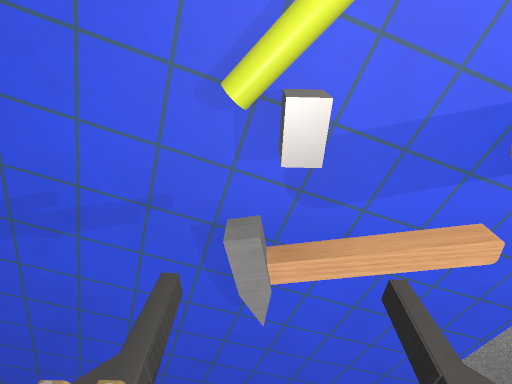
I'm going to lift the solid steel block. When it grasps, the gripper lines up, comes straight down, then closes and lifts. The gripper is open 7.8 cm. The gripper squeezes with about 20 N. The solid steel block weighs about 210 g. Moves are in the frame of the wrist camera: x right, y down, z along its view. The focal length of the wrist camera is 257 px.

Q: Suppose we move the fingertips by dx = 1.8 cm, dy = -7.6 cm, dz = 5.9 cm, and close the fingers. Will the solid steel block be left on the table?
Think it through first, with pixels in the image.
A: Open fingertips: (238, 126) and (365, 129)
Their height above the table: 1.4 cm
Way in: clear.
The fingers overlap it by 1.3 cm from their tips.
Width at the pads: 2.4 cm
Once gripped, the pads press on it head-on.
Weight: about 210 g
Center of mass: (302, 128), 0.1 cm horizontally from the middle of where it's gripped
The pads can hold that.
Answer: No
